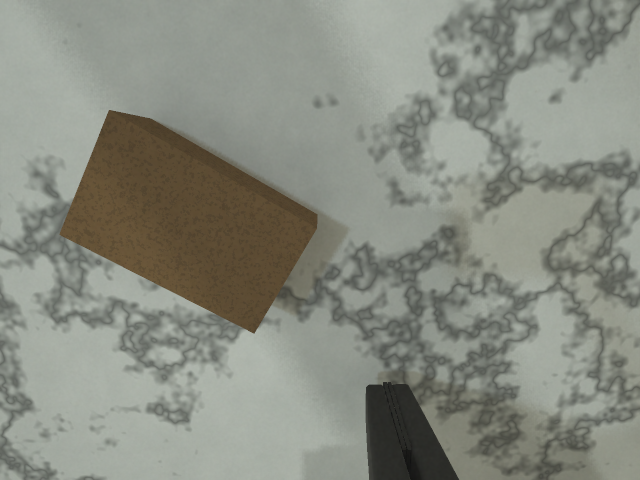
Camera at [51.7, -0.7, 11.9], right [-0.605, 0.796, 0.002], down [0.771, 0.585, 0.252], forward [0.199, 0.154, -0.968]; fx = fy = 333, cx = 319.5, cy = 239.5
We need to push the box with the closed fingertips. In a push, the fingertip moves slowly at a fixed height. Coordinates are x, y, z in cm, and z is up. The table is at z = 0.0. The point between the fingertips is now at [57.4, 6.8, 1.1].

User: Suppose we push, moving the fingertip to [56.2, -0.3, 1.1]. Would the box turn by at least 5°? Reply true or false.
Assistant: false
